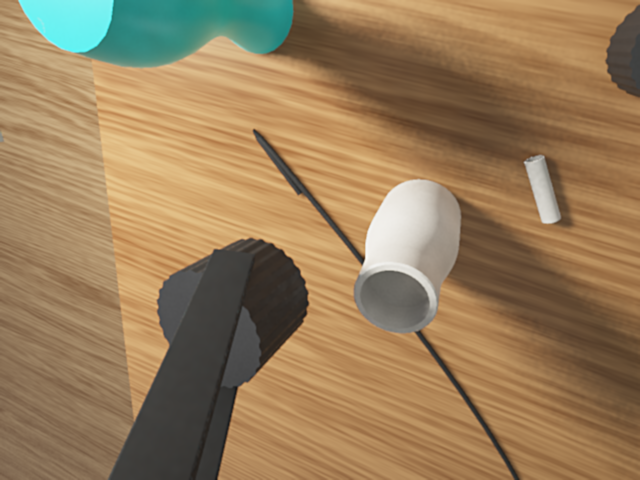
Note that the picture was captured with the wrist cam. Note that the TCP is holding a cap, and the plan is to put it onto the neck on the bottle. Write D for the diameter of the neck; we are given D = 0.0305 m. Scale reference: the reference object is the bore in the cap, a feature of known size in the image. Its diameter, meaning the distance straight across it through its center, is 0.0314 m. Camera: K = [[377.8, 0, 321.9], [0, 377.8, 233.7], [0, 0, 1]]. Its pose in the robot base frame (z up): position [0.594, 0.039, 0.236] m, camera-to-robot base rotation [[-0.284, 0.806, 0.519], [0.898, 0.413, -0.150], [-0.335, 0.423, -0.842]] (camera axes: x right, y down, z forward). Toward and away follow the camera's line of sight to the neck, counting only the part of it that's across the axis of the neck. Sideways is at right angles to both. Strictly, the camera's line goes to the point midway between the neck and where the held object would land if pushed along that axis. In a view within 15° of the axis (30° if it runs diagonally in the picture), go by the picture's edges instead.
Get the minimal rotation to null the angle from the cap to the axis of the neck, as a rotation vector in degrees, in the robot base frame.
[-7, 4, 0]
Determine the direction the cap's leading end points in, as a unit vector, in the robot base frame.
[0.07, 0.13, -0.99]
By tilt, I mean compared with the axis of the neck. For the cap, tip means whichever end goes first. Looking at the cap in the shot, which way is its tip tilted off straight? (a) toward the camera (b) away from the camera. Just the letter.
b
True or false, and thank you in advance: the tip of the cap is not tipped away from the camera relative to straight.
False
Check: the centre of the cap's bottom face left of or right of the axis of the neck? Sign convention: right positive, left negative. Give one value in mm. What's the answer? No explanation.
-42
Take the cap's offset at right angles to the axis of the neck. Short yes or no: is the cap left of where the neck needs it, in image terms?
Yes
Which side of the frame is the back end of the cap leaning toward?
Left
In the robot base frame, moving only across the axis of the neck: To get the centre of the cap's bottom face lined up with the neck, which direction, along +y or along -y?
+y
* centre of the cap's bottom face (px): (261, 288)
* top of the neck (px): (393, 300)
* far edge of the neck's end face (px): (375, 325)
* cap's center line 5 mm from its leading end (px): (252, 295)
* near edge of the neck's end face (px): (414, 271)
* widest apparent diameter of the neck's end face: 84 px
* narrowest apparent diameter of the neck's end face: 66 px
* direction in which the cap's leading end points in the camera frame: [0.43, -0.31, 0.85]
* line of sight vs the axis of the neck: 36.4°
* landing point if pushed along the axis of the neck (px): (286, 259)
